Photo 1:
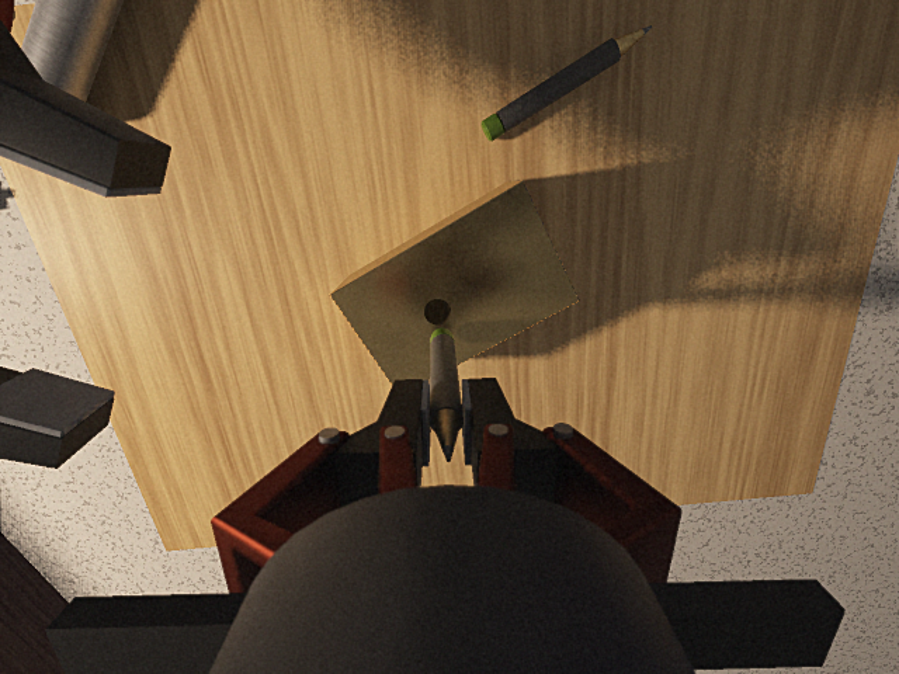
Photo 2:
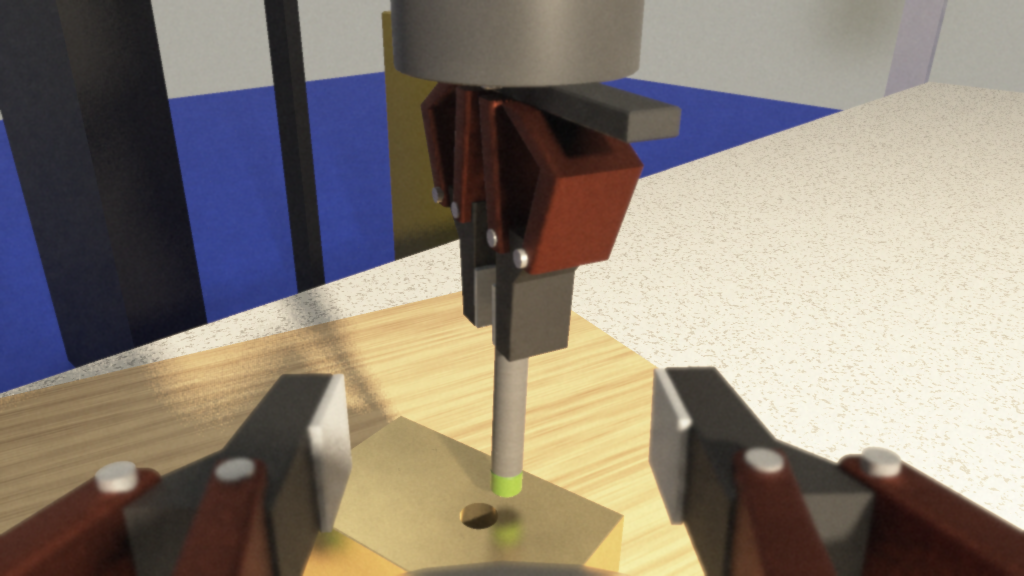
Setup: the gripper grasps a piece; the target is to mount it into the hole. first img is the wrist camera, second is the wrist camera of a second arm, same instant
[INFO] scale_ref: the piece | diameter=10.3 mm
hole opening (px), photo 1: (437, 312)
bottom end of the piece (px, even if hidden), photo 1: (442, 337)
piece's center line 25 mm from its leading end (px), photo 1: (443, 361)
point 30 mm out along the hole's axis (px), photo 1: (437, 334)
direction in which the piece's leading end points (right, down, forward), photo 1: [-0.04, -0.37, 0.93]
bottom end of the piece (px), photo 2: (505, 489)
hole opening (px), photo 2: (479, 515)
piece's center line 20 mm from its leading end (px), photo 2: (508, 437)
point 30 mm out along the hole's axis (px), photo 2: (478, 438)
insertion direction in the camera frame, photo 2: [-0.01, 0.91, 0.42]
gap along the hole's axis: 6 mm
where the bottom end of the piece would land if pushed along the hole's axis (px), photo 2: (505, 502)
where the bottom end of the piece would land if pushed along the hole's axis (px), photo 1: (442, 333)
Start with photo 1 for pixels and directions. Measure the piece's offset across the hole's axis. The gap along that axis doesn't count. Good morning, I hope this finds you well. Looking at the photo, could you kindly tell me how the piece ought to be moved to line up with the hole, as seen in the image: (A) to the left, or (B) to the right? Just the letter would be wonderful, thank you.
A
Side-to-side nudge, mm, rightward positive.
-2 mm
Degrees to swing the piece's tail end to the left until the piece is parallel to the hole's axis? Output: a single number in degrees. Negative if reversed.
1
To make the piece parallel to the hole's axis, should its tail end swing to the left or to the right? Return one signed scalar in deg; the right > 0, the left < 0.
-1
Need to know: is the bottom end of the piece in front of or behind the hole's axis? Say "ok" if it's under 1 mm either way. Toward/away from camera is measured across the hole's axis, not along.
behind
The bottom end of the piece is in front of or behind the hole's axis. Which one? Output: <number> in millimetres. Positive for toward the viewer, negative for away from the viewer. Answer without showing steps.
-10
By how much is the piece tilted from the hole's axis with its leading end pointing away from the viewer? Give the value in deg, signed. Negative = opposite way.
-2
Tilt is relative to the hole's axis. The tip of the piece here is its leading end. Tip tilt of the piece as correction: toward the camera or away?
As correction, the tip should be tilted 2° away from the camera.
